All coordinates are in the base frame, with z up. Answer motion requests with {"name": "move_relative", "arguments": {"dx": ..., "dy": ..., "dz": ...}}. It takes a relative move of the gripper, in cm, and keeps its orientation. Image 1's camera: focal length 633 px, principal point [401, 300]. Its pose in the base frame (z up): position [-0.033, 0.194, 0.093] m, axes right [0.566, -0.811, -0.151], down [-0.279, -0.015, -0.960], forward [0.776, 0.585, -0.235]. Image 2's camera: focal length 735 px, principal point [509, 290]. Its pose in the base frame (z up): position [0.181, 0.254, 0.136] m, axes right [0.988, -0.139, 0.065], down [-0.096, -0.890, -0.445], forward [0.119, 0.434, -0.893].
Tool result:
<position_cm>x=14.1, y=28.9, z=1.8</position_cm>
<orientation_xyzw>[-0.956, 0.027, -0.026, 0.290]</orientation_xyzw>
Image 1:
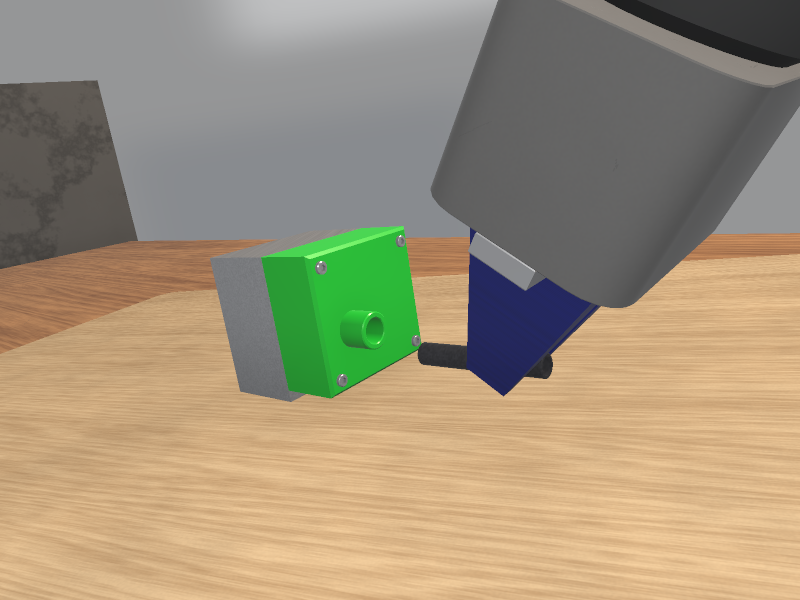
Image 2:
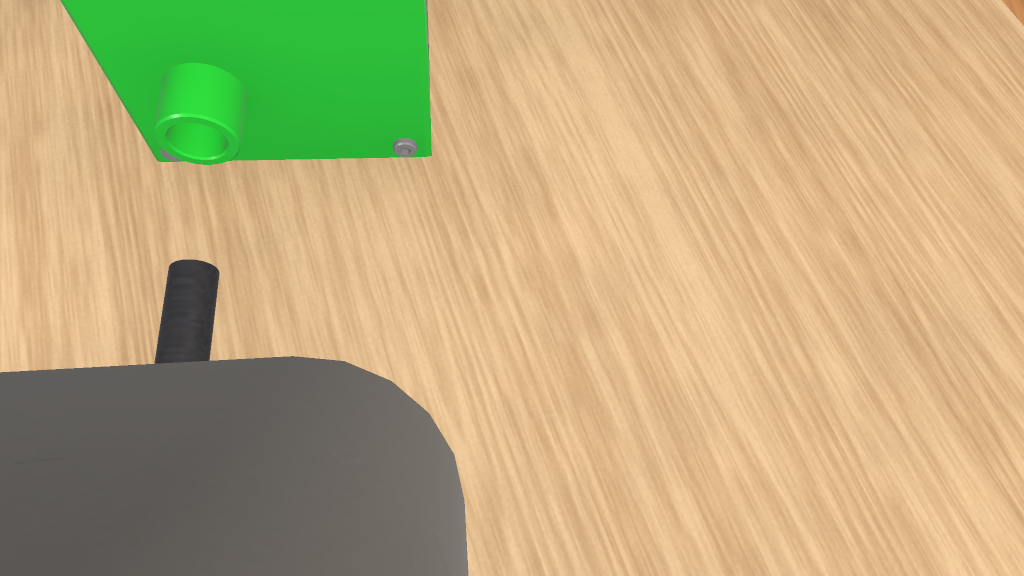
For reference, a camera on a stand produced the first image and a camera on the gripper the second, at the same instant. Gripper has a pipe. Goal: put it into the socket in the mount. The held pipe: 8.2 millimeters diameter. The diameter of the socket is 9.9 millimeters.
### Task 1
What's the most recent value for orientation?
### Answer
[-0.956, 0.027, -0.026, 0.290]

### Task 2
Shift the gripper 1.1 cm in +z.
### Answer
{"name": "move_relative", "arguments": {"dx": 0.0, "dy": 0.0, "dz": 1.1}}
